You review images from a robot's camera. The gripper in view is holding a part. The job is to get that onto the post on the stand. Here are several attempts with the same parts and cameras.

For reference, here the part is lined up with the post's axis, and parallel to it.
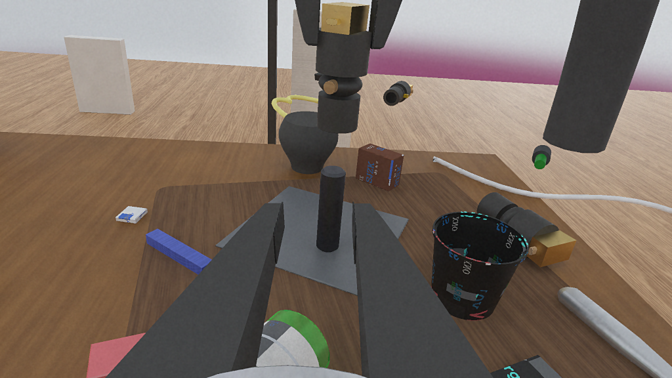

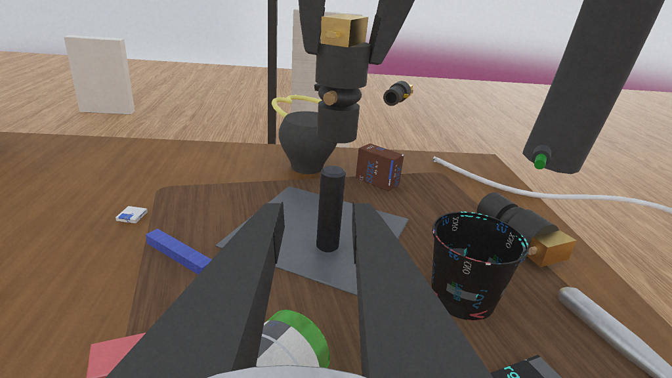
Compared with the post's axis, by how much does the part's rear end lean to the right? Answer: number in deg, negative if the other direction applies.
0
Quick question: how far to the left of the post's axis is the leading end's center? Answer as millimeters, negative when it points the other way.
-0.2
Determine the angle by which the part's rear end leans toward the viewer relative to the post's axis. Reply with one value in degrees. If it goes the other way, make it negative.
0

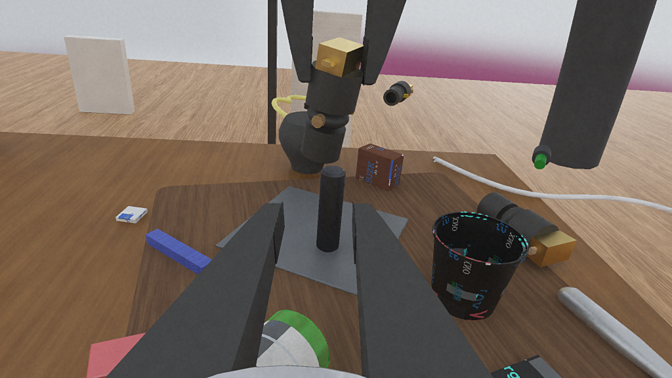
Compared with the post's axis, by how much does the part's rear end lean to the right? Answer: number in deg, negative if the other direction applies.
7
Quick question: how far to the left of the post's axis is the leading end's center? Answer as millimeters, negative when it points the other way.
9.2
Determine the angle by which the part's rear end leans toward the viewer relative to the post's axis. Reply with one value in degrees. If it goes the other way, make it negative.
4

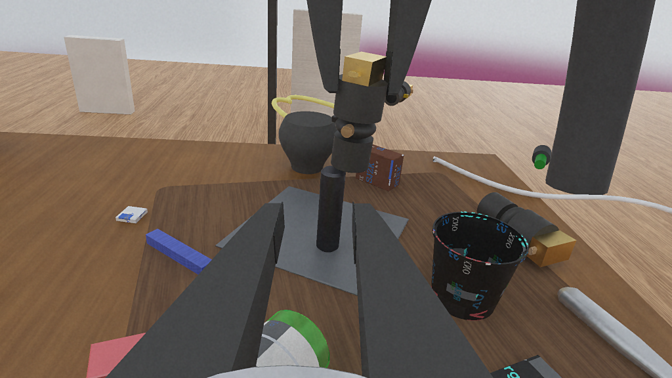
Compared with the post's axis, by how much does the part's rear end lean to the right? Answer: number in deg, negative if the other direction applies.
3
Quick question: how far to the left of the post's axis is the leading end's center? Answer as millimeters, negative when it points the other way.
-10.0
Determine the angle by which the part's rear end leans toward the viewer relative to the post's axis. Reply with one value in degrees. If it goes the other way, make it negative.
-1

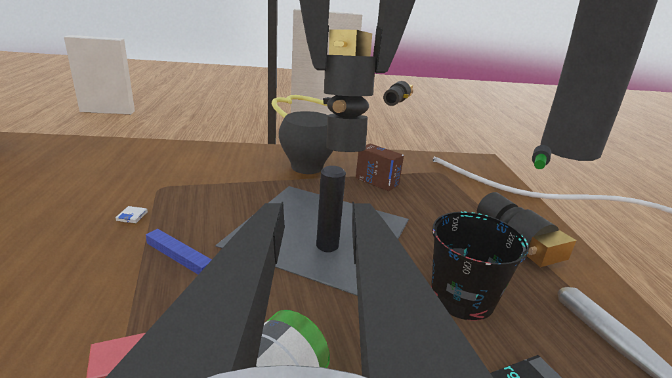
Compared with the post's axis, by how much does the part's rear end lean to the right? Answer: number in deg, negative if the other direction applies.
-2
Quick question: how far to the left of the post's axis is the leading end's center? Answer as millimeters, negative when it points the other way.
-6.7
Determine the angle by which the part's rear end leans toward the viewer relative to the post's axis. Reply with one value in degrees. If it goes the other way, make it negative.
-10

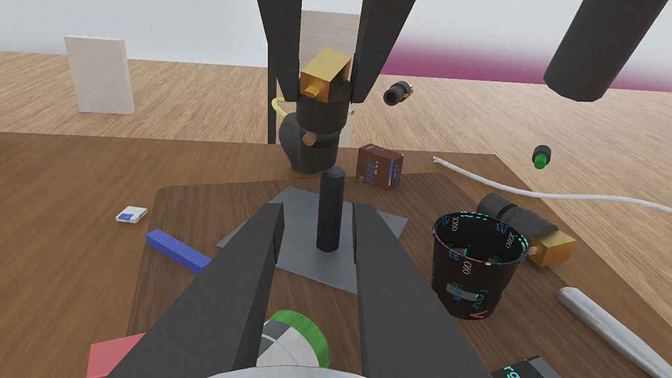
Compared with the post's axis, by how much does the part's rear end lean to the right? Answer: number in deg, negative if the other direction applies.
2
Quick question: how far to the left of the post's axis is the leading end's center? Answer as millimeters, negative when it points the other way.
11.1
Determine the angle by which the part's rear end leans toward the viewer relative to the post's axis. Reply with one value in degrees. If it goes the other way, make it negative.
21

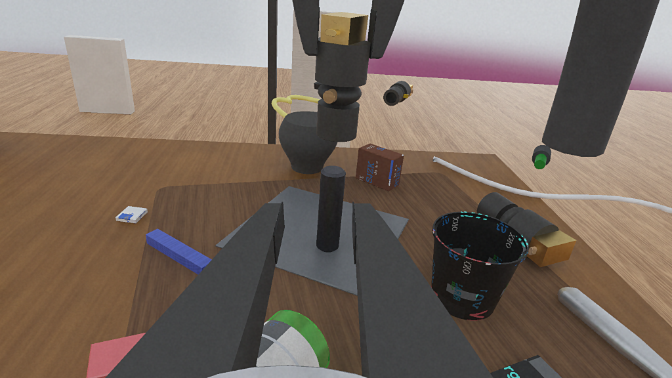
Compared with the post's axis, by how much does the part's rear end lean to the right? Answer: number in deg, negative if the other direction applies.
0
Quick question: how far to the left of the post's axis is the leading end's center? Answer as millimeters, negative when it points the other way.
0.0
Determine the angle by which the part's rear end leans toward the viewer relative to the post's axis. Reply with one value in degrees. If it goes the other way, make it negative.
0

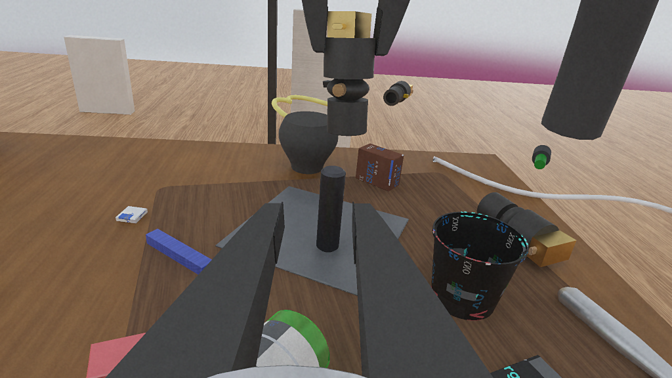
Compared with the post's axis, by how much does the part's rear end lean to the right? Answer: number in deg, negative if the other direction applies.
-3
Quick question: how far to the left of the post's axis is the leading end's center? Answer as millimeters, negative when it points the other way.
-6.3
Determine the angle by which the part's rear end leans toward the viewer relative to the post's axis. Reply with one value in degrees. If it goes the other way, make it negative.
-7
